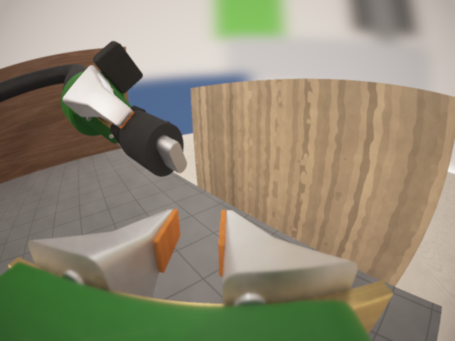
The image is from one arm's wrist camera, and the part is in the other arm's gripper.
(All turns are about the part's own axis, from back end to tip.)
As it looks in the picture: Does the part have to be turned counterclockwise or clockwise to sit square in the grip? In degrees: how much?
counterclockwise, 14°
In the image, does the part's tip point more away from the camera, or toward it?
toward
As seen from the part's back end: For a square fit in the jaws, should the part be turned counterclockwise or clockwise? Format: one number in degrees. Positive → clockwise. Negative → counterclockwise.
14
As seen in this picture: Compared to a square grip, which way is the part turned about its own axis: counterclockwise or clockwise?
clockwise
